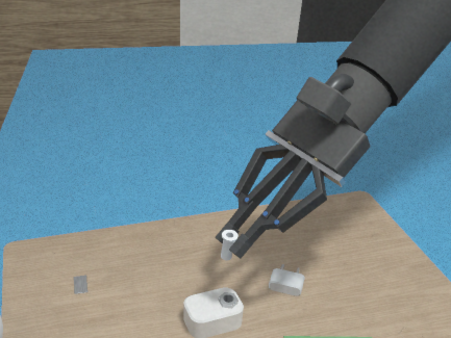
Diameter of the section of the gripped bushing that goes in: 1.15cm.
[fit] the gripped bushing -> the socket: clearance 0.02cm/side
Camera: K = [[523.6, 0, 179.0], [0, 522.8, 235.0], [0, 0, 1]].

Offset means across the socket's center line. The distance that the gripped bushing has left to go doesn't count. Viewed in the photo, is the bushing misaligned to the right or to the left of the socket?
Left

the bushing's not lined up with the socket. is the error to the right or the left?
to the left

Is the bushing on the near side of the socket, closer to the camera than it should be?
Yes

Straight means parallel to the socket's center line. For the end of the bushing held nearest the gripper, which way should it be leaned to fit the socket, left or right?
left

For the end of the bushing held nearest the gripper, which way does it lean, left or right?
right

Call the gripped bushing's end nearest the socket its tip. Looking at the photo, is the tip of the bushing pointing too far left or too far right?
It's pointing too far left.
